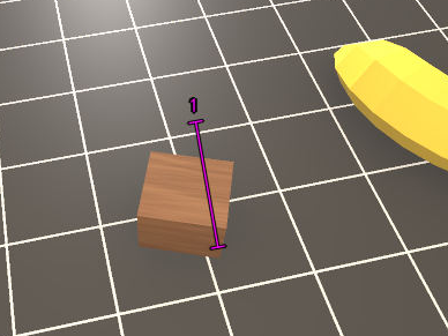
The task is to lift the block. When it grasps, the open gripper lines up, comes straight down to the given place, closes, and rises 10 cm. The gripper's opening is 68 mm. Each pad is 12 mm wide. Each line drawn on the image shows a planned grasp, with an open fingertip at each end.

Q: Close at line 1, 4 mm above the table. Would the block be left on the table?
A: Yes
